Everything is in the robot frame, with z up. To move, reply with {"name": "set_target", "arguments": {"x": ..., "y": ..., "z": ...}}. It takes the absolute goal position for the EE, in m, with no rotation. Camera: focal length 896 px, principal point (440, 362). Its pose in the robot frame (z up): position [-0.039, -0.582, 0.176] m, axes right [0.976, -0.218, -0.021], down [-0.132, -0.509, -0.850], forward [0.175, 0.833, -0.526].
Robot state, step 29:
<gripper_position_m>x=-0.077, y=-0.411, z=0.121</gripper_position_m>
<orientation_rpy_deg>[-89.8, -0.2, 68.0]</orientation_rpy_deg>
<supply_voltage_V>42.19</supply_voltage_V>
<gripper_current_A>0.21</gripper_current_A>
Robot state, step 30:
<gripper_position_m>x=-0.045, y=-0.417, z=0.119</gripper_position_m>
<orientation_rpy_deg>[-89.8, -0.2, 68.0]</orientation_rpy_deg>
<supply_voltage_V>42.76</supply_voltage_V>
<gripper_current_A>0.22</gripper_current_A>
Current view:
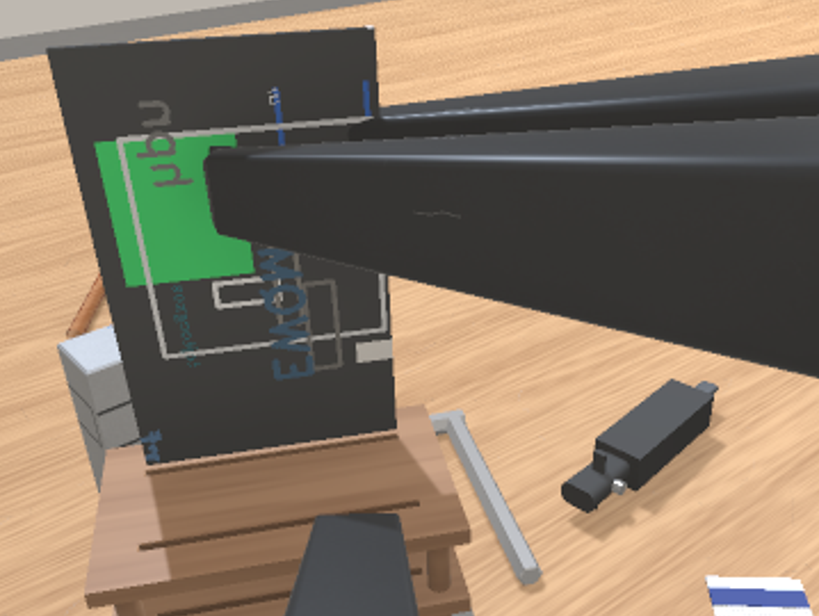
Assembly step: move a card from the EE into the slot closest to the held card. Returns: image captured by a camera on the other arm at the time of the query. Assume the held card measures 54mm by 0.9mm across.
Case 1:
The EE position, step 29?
x=-0.077, y=-0.411, z=0.121

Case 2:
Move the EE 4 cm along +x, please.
{"name": "set_target", "arguments": {"x": -0.005, "y": -0.417, "z": 0.119}}
